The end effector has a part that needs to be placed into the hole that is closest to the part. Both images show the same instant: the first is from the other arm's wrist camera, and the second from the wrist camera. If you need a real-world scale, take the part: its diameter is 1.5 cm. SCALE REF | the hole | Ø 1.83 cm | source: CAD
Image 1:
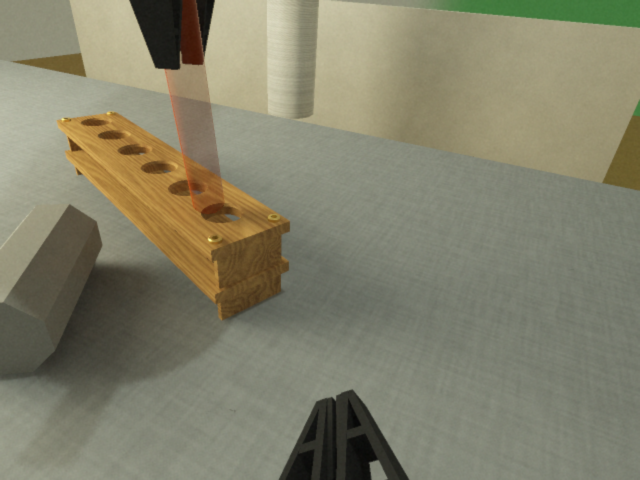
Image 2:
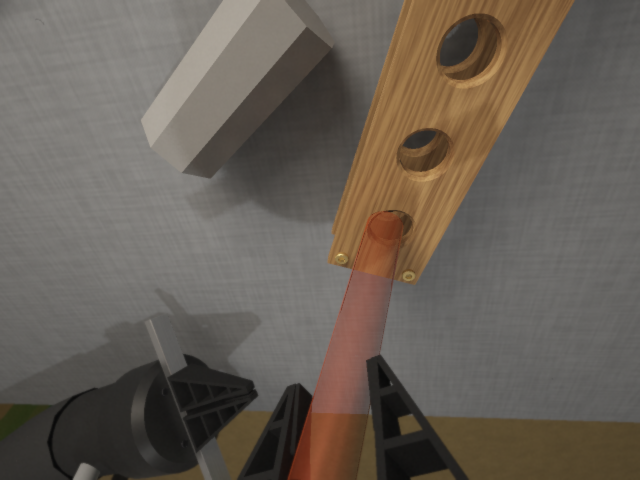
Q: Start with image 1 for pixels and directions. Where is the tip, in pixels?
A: (209, 204)

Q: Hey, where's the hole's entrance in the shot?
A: (222, 212)

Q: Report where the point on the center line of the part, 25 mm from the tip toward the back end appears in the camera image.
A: (201, 161)

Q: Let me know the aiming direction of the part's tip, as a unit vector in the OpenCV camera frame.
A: [-0.05, 0.72, 0.70]

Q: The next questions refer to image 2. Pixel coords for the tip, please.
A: (385, 224)

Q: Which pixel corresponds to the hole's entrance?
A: (391, 230)

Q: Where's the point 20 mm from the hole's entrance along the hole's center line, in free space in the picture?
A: (394, 260)

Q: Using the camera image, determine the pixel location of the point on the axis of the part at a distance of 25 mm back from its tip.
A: (374, 267)

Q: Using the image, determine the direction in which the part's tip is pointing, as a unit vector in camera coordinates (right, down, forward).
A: [0.28, -0.65, 0.70]

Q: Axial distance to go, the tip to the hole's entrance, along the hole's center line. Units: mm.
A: 3.7 mm

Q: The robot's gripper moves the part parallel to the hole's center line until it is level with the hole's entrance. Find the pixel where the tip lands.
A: (384, 219)

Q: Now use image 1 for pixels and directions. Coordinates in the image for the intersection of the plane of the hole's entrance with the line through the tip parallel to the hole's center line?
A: (209, 211)

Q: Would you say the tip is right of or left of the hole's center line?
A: Left

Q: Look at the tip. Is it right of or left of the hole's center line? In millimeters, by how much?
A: 6.3 mm left

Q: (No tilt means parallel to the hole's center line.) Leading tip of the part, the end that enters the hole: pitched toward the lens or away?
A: Away

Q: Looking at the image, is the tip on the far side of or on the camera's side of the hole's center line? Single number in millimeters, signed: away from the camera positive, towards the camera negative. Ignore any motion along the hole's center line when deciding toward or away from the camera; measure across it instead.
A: 1.7

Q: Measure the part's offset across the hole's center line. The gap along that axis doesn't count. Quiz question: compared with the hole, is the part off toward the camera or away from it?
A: Away from it

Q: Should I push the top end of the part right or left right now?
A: Right

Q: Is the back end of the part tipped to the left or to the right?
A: left
